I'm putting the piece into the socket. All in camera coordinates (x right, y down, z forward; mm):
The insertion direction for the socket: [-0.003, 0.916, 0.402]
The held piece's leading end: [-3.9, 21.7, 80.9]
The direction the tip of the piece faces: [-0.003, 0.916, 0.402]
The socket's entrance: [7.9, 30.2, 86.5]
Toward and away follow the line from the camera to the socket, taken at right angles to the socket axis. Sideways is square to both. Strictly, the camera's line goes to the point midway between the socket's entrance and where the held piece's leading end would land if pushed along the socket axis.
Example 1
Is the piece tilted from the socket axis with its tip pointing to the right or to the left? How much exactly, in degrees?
0°

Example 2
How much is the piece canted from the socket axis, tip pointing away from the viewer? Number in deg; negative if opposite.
0

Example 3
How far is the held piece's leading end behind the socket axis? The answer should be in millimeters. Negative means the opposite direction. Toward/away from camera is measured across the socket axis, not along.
-2

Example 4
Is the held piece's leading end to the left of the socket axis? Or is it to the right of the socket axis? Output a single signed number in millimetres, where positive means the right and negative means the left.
-12
